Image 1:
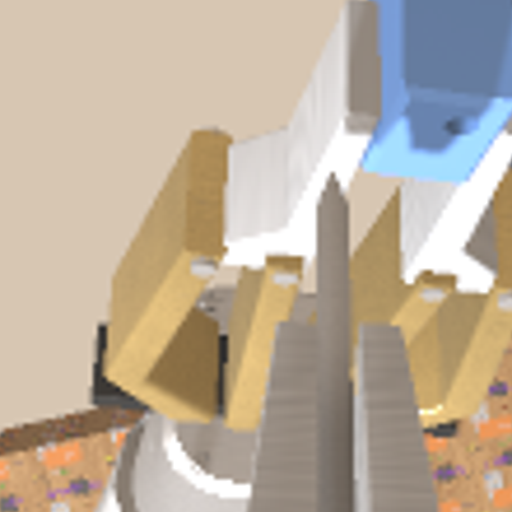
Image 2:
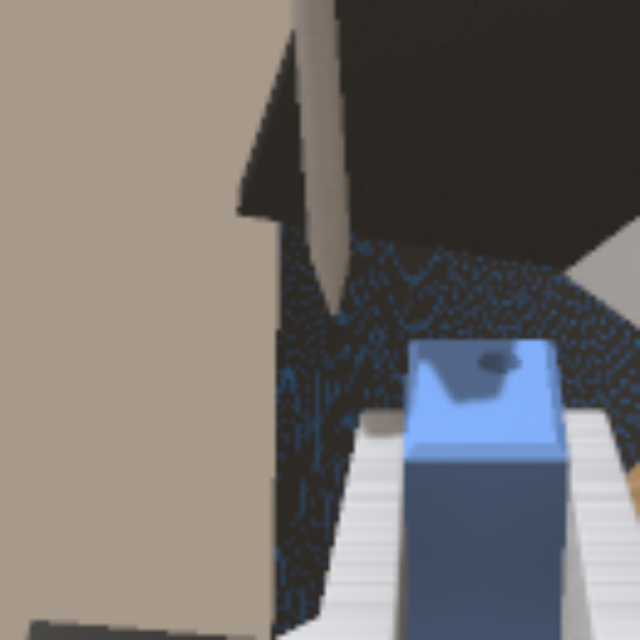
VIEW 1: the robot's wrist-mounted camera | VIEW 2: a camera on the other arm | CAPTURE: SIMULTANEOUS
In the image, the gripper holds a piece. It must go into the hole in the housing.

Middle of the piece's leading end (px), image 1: x=332, y=172
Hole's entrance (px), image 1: x=461, y=126
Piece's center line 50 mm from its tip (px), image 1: x=335, y=454
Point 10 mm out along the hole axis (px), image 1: x=463, y=185
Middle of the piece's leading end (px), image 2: x=334, y=314
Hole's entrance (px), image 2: x=499, y=362
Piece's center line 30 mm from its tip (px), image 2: x=316, y=42
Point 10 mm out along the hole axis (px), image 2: x=501, y=286
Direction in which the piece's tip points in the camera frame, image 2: [0.05, 0.97, 0.22]
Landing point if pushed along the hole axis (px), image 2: x=337, y=378
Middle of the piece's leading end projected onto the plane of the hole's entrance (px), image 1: x=332, y=123
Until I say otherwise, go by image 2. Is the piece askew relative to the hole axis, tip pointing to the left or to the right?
Right
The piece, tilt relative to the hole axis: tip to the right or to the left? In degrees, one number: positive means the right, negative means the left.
+2
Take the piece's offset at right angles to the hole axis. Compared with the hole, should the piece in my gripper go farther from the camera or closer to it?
It should go farther from the camera.
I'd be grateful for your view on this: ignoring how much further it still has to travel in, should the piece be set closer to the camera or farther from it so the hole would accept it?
farther
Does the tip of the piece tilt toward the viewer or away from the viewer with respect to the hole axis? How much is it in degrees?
Toward, 17°
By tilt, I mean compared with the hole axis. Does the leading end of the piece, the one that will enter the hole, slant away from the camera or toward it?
toward
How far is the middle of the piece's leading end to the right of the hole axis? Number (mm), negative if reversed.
-19.0
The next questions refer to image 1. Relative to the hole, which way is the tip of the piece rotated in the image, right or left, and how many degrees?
Left, 2 degrees
